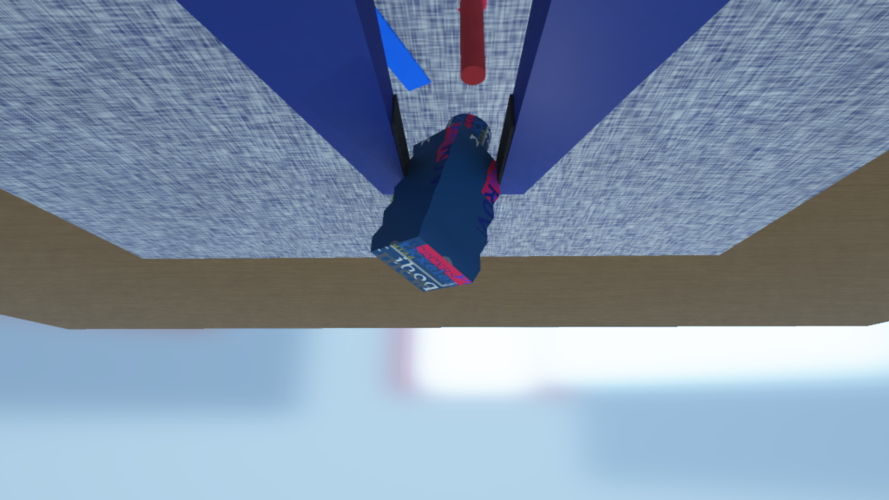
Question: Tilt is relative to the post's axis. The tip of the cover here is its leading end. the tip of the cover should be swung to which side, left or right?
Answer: left
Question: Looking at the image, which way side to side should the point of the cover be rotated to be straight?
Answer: Left
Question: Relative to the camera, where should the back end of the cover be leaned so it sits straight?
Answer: Away from the camera
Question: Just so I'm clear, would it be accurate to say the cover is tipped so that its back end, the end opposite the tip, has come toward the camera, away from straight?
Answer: Yes
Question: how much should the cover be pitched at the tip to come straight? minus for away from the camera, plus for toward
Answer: +12°
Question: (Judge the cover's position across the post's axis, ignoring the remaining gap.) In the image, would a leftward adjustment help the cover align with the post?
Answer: No
